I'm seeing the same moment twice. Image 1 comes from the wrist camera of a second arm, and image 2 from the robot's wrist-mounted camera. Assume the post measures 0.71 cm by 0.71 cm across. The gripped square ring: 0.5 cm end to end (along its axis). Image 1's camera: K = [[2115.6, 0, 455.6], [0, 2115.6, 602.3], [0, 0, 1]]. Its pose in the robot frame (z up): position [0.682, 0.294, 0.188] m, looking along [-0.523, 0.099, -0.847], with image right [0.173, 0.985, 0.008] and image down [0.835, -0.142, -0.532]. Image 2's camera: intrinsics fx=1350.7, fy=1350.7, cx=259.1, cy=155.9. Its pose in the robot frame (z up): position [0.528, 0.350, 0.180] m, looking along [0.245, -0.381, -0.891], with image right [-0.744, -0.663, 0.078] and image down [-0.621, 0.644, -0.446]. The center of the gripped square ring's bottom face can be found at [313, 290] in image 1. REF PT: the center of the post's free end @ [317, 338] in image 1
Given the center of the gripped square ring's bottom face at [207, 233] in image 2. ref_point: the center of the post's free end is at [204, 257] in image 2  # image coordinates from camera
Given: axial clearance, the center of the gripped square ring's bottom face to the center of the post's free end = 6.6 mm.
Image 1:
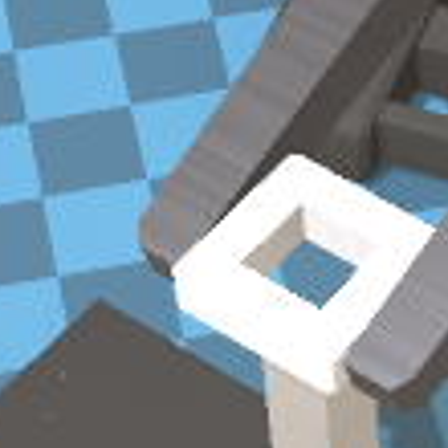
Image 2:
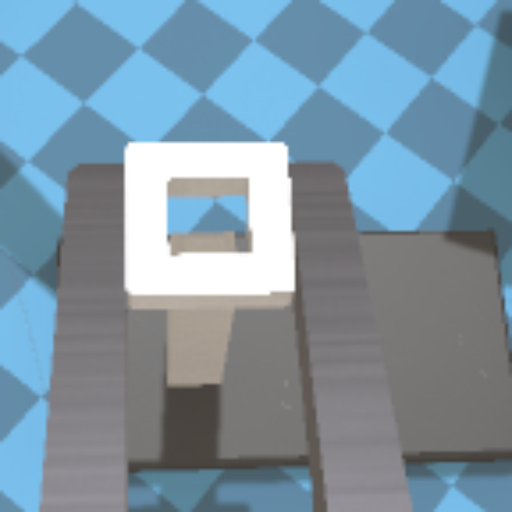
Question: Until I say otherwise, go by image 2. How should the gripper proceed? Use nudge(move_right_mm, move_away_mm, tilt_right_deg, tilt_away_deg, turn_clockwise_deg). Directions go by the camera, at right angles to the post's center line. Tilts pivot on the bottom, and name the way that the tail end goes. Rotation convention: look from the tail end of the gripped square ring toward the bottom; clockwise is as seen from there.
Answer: nudge(0.0, 0.0, 0, 0, 0)

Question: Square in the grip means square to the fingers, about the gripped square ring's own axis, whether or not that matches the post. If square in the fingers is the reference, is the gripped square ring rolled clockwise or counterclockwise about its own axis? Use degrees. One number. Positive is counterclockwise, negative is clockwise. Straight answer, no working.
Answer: 0
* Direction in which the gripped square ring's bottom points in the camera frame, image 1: [-0.01, 0.53, 0.85]
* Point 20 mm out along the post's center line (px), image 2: [213, 178]
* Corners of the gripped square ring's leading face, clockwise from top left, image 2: [126, 162], [282, 160], [291, 307], [127, 310]
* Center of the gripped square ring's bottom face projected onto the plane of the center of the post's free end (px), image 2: [204, 257]
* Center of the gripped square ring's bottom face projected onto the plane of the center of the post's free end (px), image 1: [317, 338]
